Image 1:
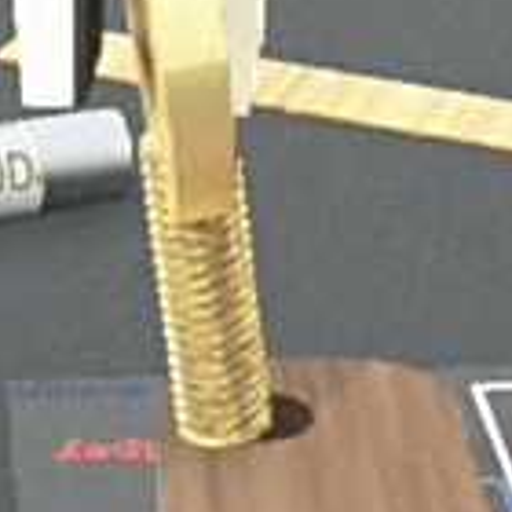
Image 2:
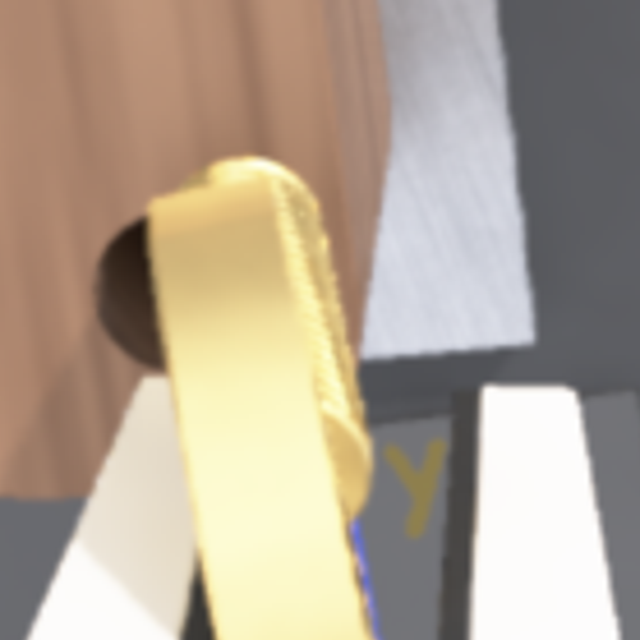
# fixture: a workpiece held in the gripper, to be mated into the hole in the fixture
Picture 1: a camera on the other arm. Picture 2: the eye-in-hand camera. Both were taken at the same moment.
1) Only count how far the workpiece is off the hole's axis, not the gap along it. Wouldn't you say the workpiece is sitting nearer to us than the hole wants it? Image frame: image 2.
Yes
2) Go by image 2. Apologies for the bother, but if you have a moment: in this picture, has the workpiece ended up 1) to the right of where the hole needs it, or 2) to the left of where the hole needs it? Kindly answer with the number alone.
1
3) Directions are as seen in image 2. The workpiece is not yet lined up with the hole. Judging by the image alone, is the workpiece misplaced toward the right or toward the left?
Toward the right
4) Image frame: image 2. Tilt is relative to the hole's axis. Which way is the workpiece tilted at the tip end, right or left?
Left
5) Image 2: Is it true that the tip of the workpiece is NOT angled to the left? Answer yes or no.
no
